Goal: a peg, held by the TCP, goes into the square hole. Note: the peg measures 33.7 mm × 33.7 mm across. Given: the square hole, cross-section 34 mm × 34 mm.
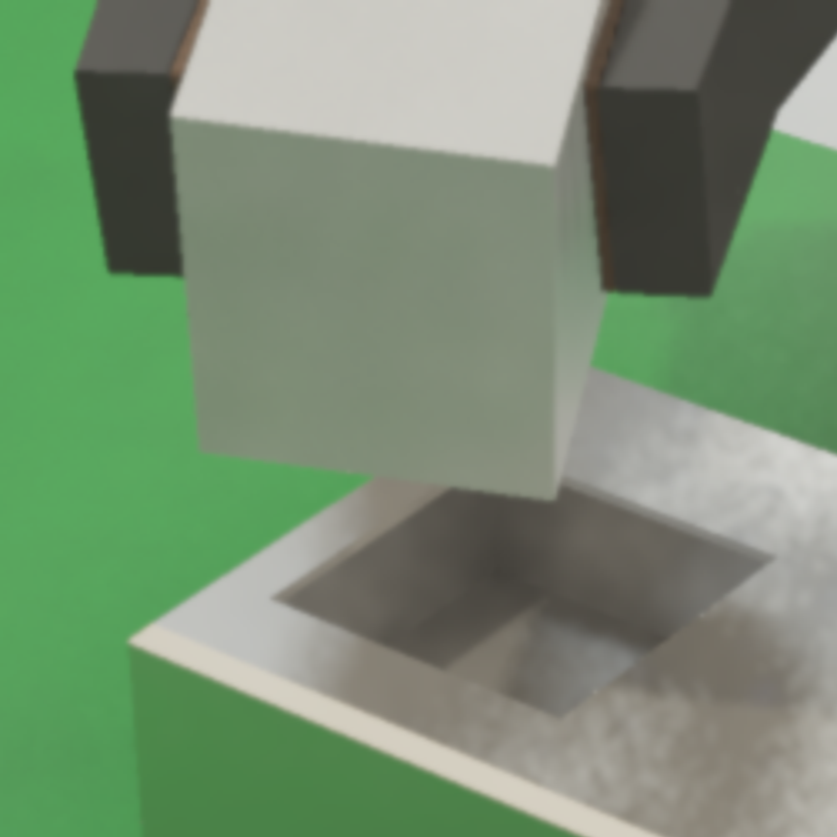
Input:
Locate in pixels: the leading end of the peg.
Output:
(413, 349)
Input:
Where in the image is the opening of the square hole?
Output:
(525, 577)
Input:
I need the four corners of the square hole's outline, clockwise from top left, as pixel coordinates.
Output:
(278, 597), (493, 452), (769, 557), (559, 713)
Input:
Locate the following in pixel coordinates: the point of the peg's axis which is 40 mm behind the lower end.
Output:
(402, 28)
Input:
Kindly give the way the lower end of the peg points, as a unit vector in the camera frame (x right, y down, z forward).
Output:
[0.00, 0.64, 0.77]
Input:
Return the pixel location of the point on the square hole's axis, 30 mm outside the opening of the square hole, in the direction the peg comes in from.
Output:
(520, 305)
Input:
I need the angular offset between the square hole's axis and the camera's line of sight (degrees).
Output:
58°
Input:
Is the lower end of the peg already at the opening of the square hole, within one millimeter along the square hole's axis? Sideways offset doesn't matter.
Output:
No
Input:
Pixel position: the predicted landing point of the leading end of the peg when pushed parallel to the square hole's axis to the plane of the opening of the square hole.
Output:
(419, 562)
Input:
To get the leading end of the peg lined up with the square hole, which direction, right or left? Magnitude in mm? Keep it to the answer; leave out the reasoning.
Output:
Right, 10.2 mm
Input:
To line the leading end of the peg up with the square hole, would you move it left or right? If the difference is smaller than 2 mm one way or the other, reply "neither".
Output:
Right
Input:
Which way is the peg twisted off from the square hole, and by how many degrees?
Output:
Counterclockwise, 26°
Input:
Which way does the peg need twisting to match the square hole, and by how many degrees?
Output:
Clockwise, 26°
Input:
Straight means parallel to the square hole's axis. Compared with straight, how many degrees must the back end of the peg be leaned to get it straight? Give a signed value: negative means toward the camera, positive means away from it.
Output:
+16°
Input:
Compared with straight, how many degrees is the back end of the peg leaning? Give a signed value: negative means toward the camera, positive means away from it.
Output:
-16°
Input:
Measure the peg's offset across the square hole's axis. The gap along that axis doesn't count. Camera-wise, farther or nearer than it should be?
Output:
Farther
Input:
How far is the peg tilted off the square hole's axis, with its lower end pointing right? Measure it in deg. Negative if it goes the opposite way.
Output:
0
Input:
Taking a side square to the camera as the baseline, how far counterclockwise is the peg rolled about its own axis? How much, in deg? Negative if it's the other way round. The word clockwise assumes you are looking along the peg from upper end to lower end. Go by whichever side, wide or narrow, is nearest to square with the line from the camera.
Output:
-13
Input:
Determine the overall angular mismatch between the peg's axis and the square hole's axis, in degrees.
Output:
16°
